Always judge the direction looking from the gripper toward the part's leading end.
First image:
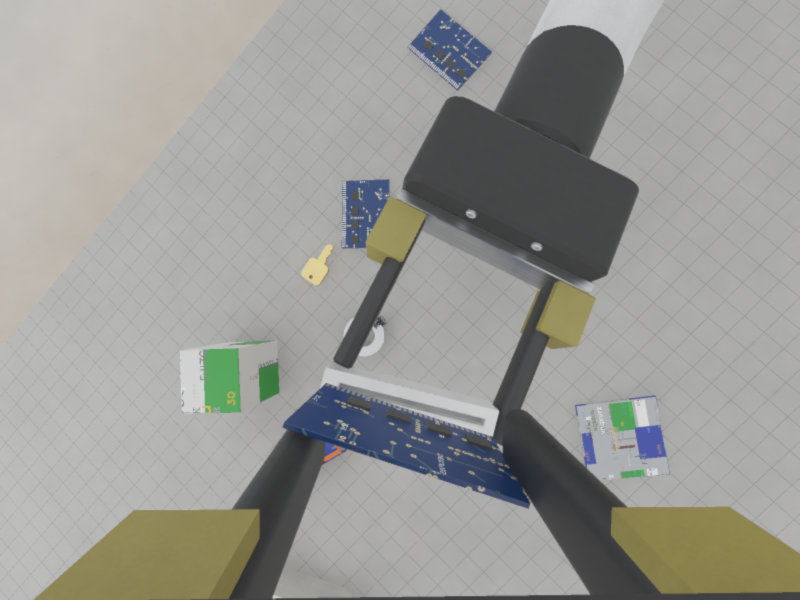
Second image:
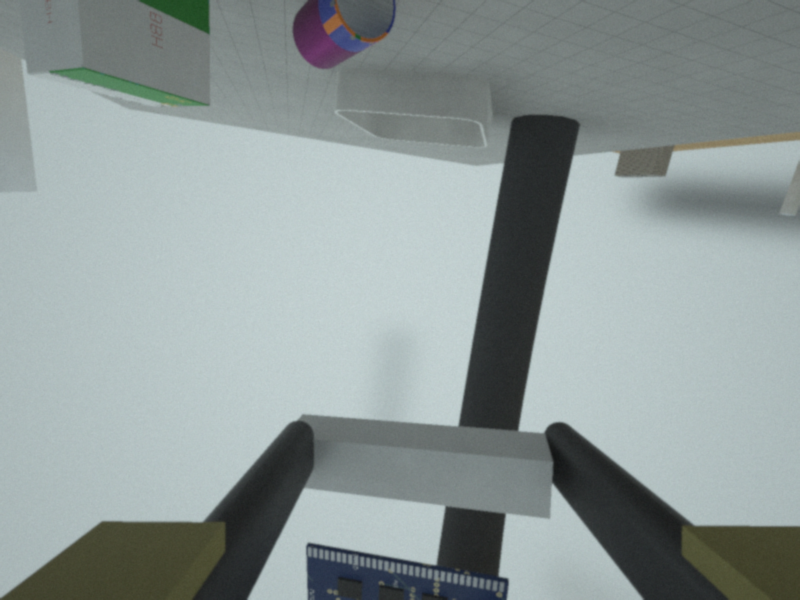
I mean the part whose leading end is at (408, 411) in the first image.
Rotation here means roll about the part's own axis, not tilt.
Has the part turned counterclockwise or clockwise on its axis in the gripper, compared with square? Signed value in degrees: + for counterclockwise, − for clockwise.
-16.8
